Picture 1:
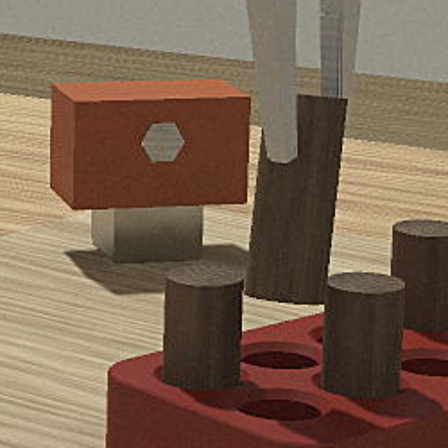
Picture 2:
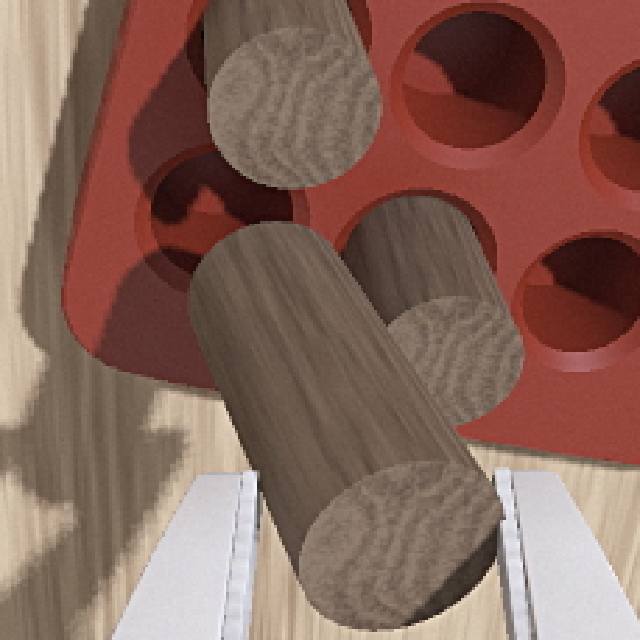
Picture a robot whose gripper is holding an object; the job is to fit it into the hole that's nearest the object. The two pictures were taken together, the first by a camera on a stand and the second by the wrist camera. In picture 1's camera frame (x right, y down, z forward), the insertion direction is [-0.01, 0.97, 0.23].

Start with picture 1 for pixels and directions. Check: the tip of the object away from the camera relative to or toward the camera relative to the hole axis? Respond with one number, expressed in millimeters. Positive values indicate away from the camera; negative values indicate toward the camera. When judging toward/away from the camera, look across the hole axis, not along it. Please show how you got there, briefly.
Picture 1: tip at (284, 298), hole at (280, 404)
Picture 2: tip at (267, 295), hole at (222, 223)
Let g be the gap along the axis, d the offset away from picture 1's camera, and s the offset to the right in picture 1
s ≈ -0.2 mm
In picture 1 it looks 23.4 mm out along the axis: 0.95 g + 0.32 d = 23.4
In picture 2 it looks 4.4 mm across the axis (right is positive): 0.9 d + 0.43 s = 4.4
Solving: g = 23.0 mm, d = 5.0 mm
=> 5.0
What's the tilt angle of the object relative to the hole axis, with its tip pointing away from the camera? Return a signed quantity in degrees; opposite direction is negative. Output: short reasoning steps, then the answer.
If it were straight, the object would be seen about 74° from end-on
It's seen about 84° from end-on
Its back end leans 84 - 74 = 10° away from the camera, so its tip points toward the camera
=> -10
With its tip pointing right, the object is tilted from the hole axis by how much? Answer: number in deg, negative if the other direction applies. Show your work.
Tip at (284, 298)
30 mm back along its center line: (299, 165)
If it were straight, that would be at (289, 167)
The difference has a component of 9.4 px right
At about 4.57 px/mm, that's 9.4 / 4.57 = 2.1 mm
Its back end leans asin(2.1 / 30) = 4° that way, so its tip points left
=> -4
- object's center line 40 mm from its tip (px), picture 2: (382, 509)
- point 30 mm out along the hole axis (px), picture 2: (232, 349)
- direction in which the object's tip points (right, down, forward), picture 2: [-0.30, -0.34, 0.89]
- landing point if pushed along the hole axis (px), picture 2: (256, 205)
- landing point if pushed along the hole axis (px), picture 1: (280, 396)
